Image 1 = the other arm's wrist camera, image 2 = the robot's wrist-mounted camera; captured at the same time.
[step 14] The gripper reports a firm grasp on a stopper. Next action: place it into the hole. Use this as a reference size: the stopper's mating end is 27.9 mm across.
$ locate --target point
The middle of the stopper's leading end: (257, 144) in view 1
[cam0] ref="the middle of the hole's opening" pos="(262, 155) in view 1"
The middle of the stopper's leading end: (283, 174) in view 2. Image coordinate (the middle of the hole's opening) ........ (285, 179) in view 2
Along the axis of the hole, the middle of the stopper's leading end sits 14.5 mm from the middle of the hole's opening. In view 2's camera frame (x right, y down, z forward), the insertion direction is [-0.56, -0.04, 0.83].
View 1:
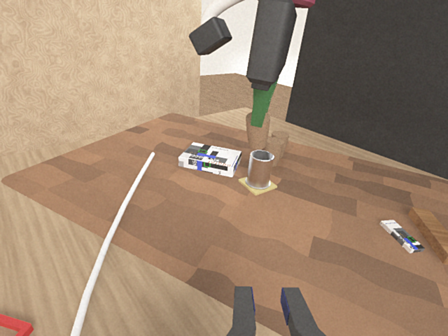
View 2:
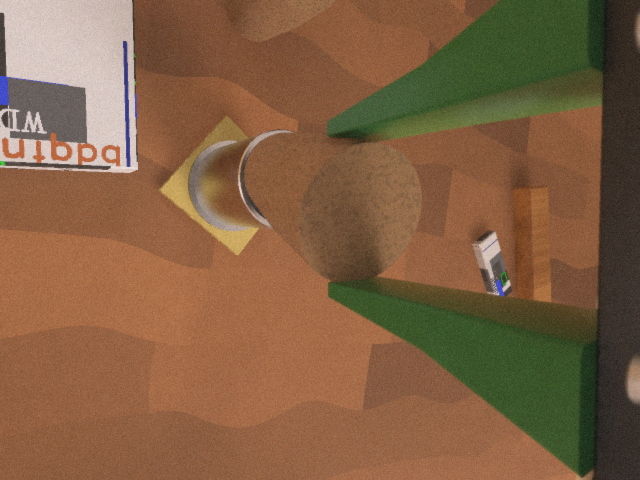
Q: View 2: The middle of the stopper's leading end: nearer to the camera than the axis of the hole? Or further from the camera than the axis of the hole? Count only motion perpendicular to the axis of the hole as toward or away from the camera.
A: Nearer
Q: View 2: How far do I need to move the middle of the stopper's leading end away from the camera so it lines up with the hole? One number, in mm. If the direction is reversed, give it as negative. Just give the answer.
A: +8.5
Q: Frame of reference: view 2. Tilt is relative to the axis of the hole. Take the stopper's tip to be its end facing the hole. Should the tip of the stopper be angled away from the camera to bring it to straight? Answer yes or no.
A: no
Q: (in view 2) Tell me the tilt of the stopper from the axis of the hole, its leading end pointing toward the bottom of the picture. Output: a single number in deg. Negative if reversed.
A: -15
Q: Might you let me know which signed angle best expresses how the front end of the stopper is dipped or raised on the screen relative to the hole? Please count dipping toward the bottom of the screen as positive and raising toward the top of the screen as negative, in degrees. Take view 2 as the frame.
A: -15°
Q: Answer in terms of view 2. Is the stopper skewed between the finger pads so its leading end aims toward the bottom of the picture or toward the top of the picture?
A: Up
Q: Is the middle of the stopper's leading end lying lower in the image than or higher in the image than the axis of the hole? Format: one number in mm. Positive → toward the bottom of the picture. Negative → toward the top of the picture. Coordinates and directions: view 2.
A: -1.8
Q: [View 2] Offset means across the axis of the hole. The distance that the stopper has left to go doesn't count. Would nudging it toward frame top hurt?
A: Yes
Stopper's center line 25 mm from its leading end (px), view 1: (257, 128)
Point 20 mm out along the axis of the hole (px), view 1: (264, 141)
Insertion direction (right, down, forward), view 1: [-0.07, 0.87, 0.50]
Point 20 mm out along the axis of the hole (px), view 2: (320, 175)
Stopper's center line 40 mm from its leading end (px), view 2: (361, 214)
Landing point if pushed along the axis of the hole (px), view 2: (260, 177)
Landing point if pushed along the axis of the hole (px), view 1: (255, 153)
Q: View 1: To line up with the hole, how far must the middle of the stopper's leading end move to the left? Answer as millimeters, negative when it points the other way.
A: -8.6
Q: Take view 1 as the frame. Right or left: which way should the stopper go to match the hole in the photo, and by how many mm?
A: Right, 8.6 mm
